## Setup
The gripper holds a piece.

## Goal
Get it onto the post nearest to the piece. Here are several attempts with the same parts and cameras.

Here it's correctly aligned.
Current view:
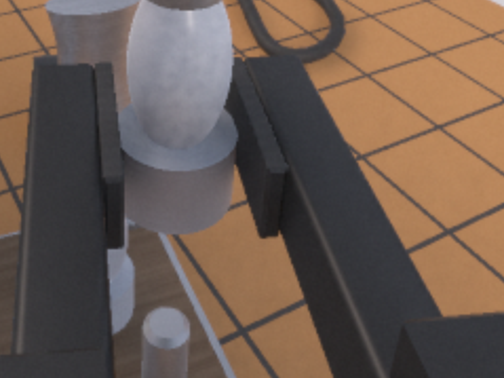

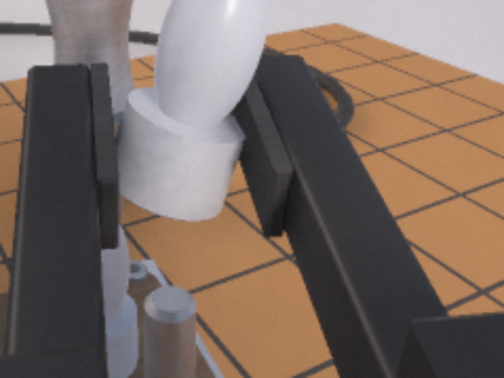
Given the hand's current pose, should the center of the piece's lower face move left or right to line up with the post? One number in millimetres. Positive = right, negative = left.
+1.0

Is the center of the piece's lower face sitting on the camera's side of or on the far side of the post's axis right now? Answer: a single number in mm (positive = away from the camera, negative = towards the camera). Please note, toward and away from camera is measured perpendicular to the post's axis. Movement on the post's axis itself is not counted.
-0.9

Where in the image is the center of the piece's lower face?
[163, 187]

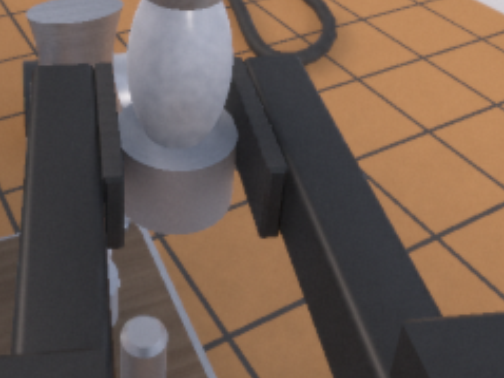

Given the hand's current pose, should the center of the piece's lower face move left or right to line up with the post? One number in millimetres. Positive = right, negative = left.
-3.4

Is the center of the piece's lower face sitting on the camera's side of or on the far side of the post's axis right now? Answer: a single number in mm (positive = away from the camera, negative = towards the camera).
+0.5

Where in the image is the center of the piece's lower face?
[173, 191]

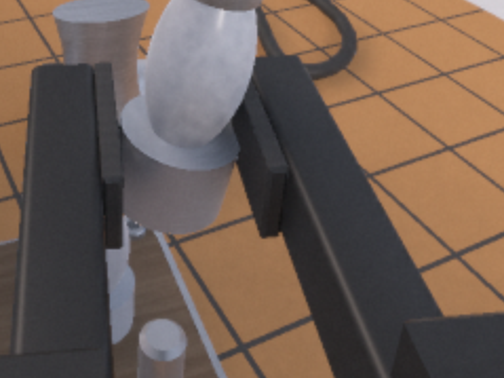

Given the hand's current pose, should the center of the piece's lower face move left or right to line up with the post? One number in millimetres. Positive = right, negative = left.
+1.3

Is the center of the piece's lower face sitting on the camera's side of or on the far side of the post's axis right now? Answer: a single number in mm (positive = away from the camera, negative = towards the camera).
+0.4

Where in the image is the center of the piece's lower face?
[163, 190]
